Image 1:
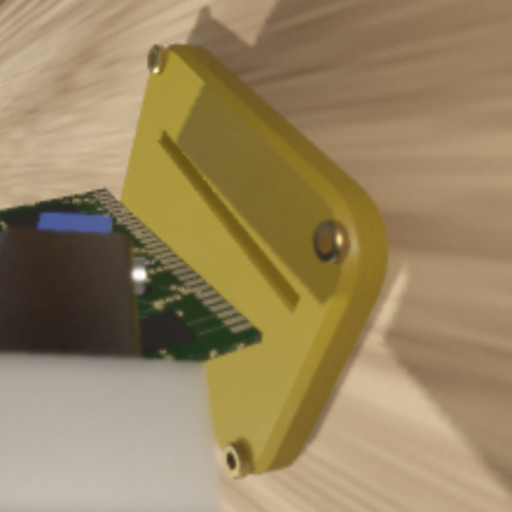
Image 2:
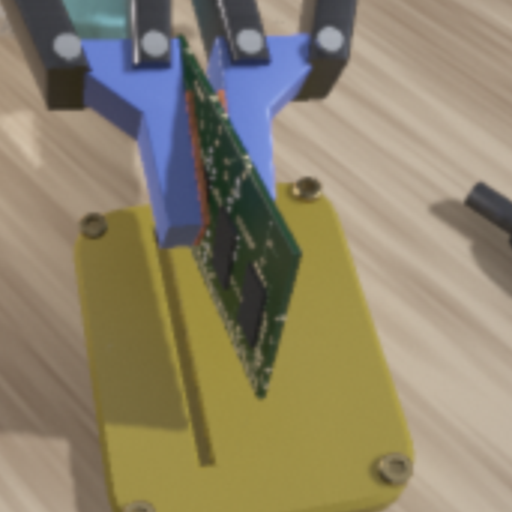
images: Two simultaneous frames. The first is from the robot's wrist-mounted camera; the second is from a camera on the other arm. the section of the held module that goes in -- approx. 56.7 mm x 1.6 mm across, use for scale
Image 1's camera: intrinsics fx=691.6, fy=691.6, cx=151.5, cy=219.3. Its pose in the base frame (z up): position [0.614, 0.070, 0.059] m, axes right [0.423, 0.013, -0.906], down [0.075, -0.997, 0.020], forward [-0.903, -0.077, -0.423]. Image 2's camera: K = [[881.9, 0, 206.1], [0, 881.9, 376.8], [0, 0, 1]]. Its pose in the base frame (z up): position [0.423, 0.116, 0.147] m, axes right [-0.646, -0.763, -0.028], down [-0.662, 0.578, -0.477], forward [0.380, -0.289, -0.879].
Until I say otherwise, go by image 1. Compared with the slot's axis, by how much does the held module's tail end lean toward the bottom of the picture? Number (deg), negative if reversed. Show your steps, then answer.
Leading end at (171, 251)
10 mm back along its center line: (122, 264)
If it were straight, that would be at (121, 254)
The difference has a component of 10.4 px toward the bottom of the picture
At about 5.61 px/mm, that's 10.4 / 5.61 = 1.9 mm
Its tail end leans asin(1.9 / 10) = 11° that way, so its leading end points toward the top of the picture
Final answer: 11
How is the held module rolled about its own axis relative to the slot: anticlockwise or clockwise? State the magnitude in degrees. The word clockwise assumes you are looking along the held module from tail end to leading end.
anticlockwise, 8°
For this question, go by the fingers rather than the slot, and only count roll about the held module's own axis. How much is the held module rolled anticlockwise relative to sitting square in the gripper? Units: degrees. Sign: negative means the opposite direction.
8
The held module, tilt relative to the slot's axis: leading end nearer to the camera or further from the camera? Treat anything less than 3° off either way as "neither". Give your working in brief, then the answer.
Leading end at (171, 251)
10 mm back along its center line: (122, 264)
If it were straight, that would be at (121, 254)
The difference has a component of 0.2 px nearer to the camera
At about 2.15 px/mm, that's 0.2 / 2.15 = 0.1 mm
Its tail end leans asin(0.1 / 10) = 1° that way, so its leading end points further from the camera
Final answer: neither
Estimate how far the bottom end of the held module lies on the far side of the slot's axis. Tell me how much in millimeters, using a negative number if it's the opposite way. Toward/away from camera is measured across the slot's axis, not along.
0.6
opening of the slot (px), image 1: (216, 204)
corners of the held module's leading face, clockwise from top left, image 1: (107, 189), (260, 330), (259, 338), (107, 196)
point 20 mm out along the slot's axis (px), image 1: (118, 206)
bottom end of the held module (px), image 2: (210, 286)
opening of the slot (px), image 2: (180, 336)
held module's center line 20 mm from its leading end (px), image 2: (220, 211)
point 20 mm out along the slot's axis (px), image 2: (174, 281)
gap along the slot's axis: 9.5 mm
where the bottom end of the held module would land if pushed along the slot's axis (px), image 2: (211, 312)
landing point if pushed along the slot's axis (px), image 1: (216, 249)
